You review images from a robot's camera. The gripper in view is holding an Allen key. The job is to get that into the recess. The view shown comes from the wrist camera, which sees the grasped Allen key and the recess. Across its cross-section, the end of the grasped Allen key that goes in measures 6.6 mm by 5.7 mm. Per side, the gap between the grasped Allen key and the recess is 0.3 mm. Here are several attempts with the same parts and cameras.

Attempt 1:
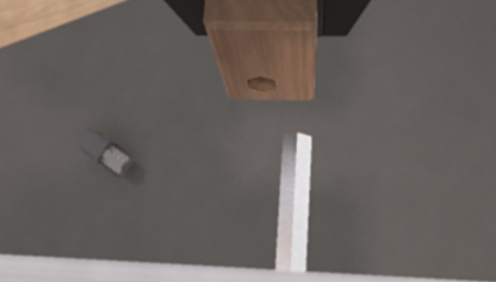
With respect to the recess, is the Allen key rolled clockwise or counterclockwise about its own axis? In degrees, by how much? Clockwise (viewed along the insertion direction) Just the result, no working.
3 deg clockwise
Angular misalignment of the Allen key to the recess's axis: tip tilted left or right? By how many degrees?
0 deg
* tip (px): (297, 137)
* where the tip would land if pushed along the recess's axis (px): (300, 70)

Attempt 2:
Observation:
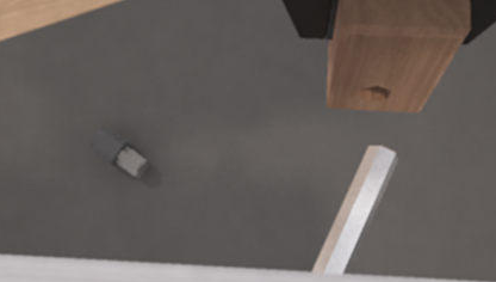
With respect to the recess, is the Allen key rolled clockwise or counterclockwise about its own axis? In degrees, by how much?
21 deg counterclockwise
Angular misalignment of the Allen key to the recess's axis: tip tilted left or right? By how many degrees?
22 deg right
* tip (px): (384, 151)
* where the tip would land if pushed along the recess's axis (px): (385, 94)

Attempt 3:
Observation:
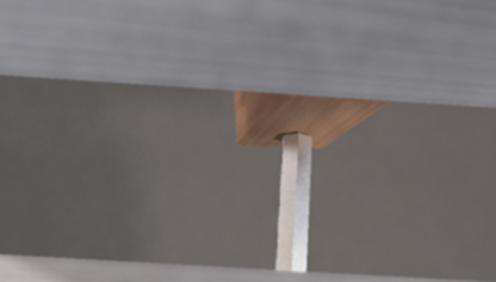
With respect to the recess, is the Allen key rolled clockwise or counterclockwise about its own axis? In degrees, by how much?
16 deg counterclockwise
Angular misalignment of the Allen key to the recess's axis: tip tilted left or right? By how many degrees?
7 deg right
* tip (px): (297, 137)
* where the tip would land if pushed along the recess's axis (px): (297, 134)

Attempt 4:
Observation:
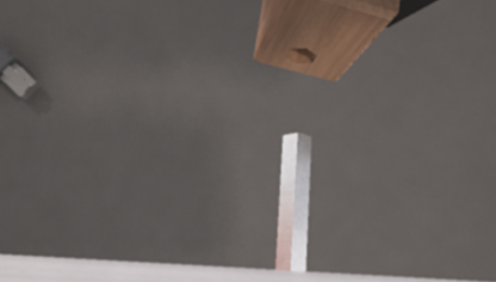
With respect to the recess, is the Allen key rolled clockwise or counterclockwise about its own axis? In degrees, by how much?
15 deg counterclockwise
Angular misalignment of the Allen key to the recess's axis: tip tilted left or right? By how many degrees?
5 deg left
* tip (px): (297, 137)
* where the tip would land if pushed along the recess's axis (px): (310, 50)
